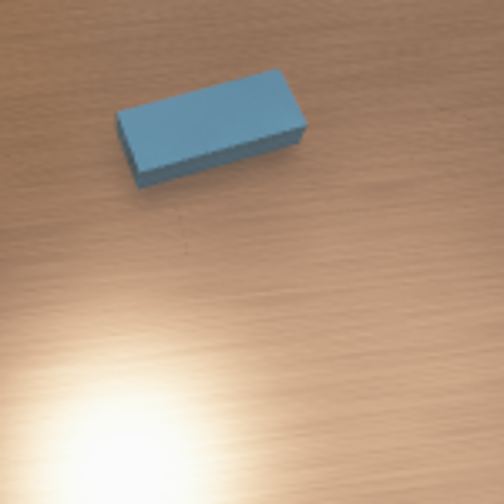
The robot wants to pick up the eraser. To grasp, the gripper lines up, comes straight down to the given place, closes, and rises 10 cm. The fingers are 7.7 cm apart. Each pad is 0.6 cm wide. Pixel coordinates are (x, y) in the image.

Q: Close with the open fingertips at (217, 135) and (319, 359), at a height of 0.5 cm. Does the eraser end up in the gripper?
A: No
